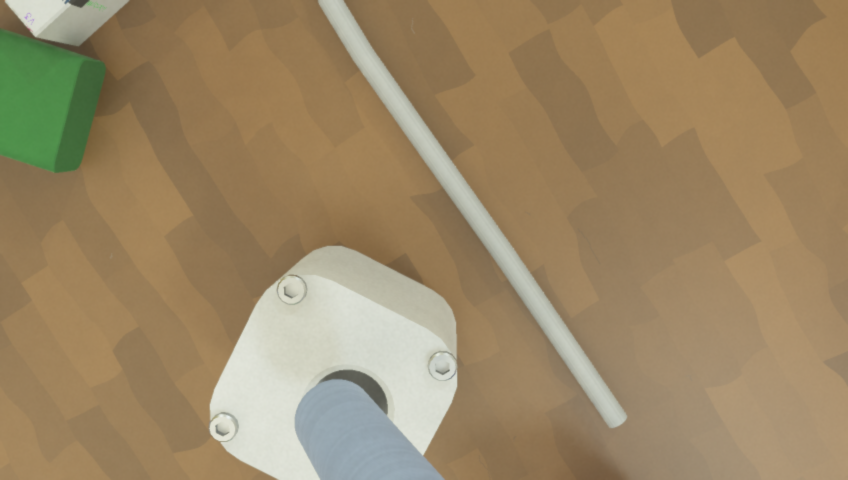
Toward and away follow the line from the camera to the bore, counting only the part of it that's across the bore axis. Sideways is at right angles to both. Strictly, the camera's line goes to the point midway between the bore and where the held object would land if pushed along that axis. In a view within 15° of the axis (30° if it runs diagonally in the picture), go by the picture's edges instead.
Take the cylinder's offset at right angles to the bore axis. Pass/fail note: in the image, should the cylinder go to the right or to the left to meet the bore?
To the right
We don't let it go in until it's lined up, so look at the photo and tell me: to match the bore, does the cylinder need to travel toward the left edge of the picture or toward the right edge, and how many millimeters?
Toward the right edge, 2.1 mm
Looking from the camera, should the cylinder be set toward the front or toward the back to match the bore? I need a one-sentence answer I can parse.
It should be set toward the back.
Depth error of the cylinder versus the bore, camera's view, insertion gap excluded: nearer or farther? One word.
nearer
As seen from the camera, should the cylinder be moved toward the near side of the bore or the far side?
far
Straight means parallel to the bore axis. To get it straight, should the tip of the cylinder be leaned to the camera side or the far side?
Lean it 8.5° to the camera side.
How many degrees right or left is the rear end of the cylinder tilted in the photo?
19.1° right.
